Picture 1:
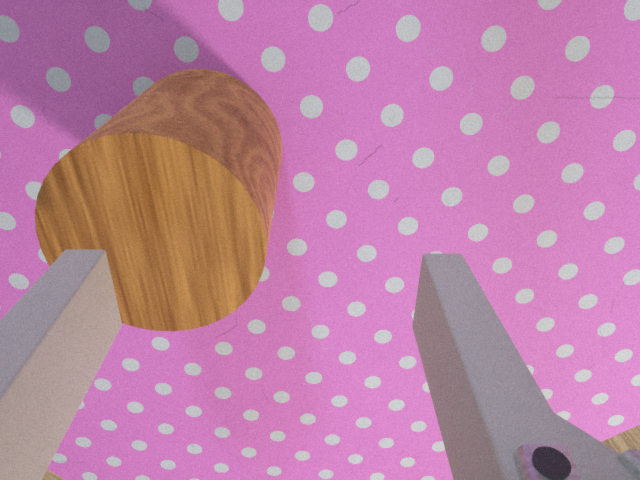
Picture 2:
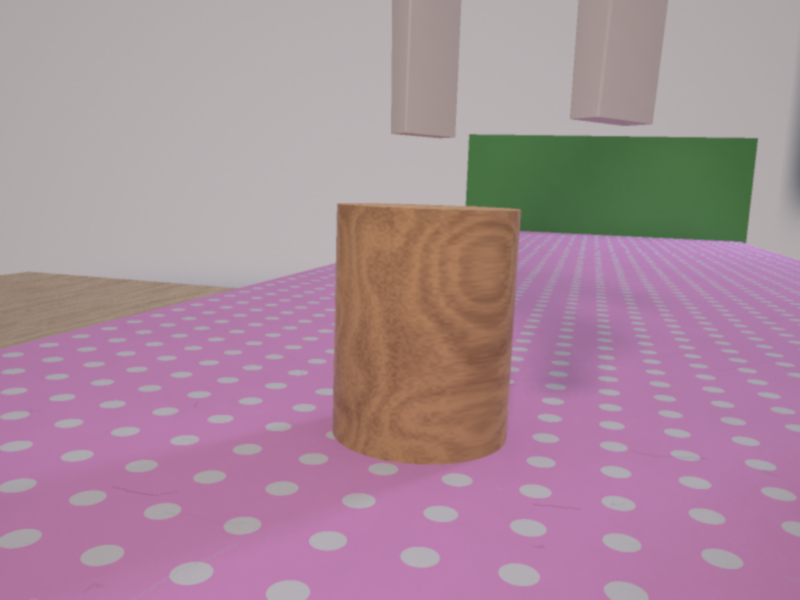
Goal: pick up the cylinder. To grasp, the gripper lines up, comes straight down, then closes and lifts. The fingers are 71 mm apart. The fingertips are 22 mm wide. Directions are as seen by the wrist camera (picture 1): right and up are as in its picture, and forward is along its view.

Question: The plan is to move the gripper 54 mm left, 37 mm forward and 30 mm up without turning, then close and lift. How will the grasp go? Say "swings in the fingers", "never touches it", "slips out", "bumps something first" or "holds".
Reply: bumps something first
